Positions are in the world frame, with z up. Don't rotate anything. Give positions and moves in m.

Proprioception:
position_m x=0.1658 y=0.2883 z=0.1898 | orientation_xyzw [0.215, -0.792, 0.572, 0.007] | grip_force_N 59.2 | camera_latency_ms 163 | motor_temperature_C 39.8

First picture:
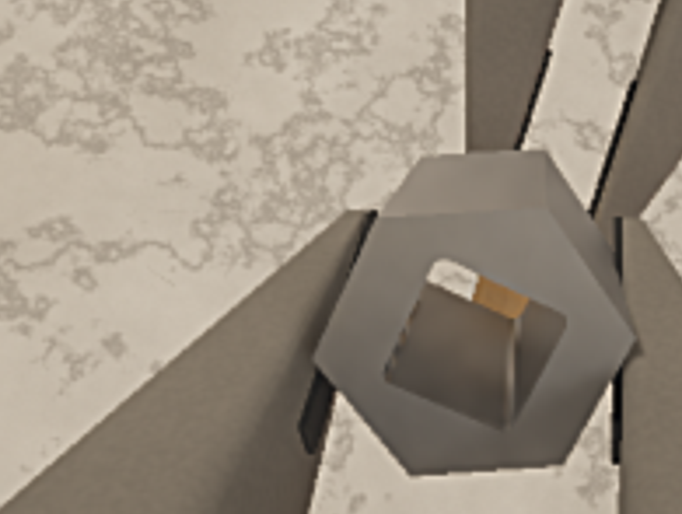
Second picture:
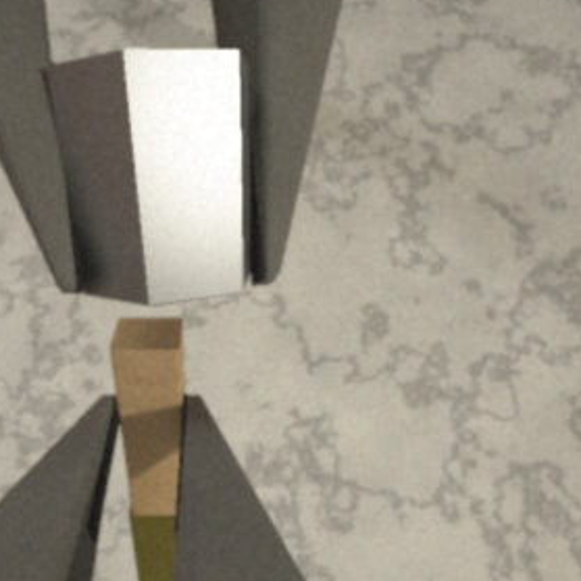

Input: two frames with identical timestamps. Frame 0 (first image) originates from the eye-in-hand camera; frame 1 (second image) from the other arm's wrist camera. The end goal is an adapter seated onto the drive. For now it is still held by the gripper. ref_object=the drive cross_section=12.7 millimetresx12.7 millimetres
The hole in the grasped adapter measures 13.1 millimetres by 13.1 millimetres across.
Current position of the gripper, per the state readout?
x=0.1658 y=0.2883 z=0.1898
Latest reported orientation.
[0.215, -0.792, 0.572, 0.007]
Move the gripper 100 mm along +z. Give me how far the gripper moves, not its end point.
x=0.0000 y=0.0000 z=0.1000
